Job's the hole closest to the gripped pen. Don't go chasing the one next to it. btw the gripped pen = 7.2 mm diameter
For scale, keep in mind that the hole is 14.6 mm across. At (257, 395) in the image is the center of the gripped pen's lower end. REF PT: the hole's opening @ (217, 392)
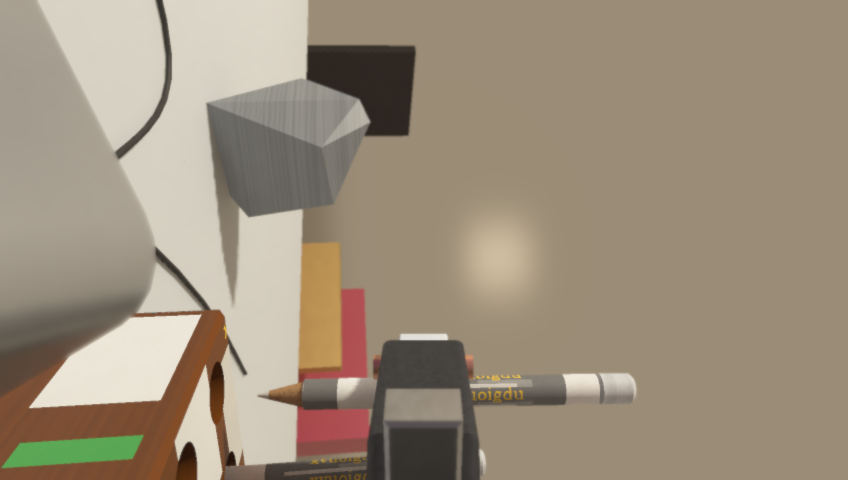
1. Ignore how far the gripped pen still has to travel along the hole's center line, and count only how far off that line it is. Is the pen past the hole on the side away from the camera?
Yes
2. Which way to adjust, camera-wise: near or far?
Near.
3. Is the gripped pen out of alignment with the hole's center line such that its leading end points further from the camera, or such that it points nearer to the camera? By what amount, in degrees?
further, 5°
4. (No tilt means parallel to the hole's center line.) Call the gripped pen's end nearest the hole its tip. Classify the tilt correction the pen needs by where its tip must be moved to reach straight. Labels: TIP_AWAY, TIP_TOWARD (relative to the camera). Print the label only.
TIP_TOWARD
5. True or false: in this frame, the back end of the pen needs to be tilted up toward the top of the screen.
True
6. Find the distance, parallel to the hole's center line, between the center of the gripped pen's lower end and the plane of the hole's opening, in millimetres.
9.0 mm
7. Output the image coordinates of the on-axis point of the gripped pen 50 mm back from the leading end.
(465, 391)
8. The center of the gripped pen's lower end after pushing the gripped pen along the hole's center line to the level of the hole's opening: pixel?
(219, 397)
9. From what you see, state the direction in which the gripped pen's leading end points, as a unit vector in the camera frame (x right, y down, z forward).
[-1.00, 0.01, -0.02]
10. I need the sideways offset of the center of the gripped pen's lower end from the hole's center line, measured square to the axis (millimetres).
2.3 mm
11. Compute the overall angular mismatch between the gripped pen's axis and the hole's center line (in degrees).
5°
